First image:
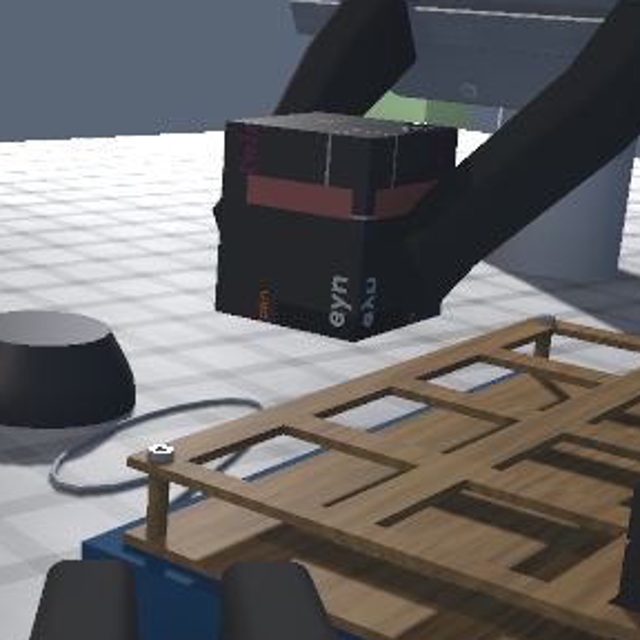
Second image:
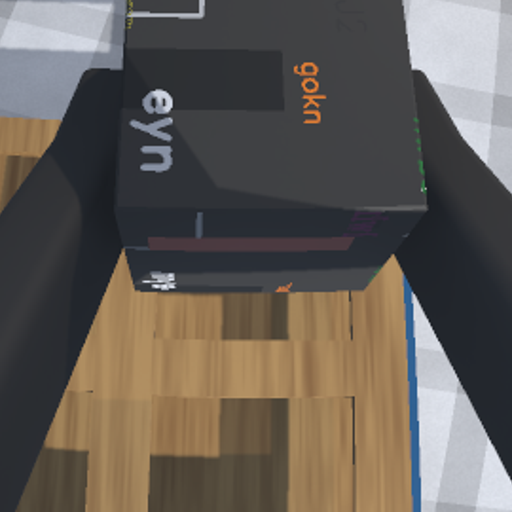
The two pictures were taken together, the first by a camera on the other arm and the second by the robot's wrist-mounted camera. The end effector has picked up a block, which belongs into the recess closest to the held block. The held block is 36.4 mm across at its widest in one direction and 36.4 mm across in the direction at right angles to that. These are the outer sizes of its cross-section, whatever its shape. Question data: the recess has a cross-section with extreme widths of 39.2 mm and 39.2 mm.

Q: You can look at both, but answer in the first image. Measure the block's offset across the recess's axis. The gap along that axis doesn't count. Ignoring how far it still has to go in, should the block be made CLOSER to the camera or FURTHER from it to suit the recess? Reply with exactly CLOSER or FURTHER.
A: FURTHER
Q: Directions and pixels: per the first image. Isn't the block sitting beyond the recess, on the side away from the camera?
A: No
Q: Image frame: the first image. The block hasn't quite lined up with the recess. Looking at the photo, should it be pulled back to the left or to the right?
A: It should be pulled back to the left.
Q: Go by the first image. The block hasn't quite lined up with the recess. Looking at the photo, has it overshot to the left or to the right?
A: It has overshot to the right.
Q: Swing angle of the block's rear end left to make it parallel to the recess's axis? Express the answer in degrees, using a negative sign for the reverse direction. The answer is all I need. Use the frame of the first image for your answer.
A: 0
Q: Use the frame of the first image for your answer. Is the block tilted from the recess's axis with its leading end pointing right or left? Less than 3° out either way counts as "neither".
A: neither
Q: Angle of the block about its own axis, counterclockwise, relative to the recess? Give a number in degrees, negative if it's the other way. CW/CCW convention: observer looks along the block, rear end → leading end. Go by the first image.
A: 1
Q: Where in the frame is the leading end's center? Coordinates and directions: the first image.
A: [328, 313]
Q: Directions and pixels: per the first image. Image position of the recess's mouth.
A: [303, 463]
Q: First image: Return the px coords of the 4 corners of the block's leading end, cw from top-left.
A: [217, 311], [305, 288], [437, 316], [354, 342]
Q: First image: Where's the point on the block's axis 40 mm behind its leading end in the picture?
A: [342, 135]
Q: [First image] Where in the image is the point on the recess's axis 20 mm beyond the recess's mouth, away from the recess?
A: [310, 381]
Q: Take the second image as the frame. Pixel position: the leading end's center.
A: [248, 187]
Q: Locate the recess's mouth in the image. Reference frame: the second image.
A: [254, 247]
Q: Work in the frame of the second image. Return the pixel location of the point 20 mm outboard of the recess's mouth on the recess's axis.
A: [260, 218]
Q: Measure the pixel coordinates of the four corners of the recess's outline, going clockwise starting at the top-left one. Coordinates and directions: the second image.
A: [163, 158], [345, 161], [352, 339], [154, 338]
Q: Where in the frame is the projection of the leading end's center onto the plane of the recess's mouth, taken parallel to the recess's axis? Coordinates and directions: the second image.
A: [239, 248]
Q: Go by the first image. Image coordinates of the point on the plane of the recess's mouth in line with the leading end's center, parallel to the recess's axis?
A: [314, 466]
